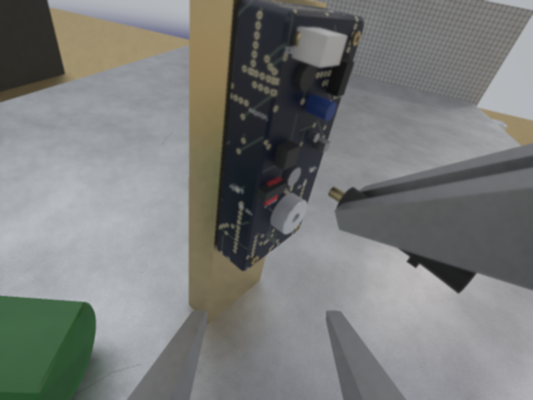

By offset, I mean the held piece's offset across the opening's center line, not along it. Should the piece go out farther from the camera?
Yes
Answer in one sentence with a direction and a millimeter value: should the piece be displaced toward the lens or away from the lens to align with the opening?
It should be displaced 16.1 mm away from the lens.
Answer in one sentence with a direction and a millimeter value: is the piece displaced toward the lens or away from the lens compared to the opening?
It is displaced 16.1 mm toward the lens.
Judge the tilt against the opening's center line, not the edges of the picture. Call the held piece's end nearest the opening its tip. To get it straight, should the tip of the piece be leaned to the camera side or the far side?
Lean it 4° to the camera side.
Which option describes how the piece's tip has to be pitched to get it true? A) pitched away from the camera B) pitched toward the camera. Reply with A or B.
B
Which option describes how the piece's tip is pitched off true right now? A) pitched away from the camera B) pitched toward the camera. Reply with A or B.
A
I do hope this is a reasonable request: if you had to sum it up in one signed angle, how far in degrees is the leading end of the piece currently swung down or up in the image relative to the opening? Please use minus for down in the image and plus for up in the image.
+3°
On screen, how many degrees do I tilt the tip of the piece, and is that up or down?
3°, down
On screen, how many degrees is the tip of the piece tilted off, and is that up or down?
3°, up
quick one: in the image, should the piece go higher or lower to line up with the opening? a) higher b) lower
b
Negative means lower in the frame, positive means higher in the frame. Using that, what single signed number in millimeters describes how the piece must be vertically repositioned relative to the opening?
-14.4 mm
